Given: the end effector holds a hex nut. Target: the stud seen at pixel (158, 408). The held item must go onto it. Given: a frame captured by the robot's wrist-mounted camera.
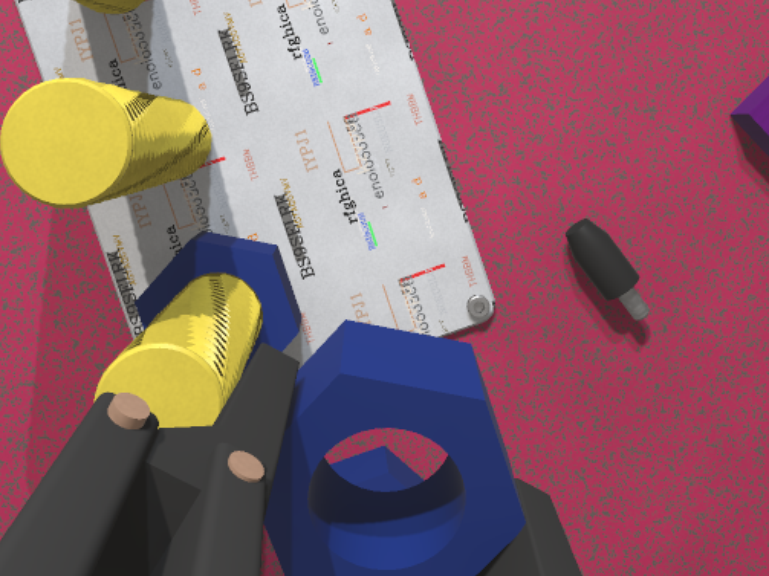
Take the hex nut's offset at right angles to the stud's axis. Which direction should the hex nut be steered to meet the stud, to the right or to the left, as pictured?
It should be steered to the left.
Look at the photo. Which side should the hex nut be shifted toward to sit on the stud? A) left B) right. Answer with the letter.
A
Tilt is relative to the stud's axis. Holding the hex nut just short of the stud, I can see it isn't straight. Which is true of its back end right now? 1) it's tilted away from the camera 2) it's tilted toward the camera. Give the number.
1
